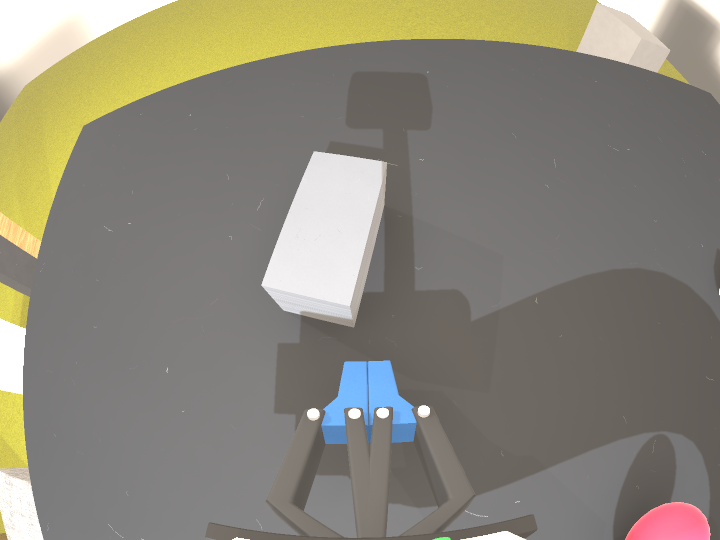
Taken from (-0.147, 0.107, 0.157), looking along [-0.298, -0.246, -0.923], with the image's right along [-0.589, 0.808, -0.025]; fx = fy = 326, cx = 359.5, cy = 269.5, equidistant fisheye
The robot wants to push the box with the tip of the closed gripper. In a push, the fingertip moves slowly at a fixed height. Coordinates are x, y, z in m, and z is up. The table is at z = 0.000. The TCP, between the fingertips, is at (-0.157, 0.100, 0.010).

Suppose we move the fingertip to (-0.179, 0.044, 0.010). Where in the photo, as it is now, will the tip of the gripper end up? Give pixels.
(303, 268)

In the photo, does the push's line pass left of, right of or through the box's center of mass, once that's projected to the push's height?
Left of it

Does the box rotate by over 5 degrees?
Yes.

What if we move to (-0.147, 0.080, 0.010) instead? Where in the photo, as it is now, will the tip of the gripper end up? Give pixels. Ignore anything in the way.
(319, 362)

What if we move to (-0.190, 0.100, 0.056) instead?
(425, 277)
